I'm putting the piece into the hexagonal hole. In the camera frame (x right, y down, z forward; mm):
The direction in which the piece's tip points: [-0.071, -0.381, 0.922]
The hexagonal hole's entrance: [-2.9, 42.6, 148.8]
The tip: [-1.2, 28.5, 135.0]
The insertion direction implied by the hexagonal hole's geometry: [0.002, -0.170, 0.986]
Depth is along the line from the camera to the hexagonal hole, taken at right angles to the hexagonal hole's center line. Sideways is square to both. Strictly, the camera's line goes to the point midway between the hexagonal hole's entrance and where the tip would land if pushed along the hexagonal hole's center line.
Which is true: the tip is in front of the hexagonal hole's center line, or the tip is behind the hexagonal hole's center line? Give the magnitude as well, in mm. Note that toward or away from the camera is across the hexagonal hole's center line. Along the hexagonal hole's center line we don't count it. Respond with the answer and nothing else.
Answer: 16.3 mm in front

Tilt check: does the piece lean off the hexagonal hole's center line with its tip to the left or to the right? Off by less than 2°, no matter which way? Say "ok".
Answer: Left

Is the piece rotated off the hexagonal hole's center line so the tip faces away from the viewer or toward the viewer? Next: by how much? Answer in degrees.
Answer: 13° toward

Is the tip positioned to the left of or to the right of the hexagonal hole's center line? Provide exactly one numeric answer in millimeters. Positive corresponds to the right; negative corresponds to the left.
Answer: 1.1
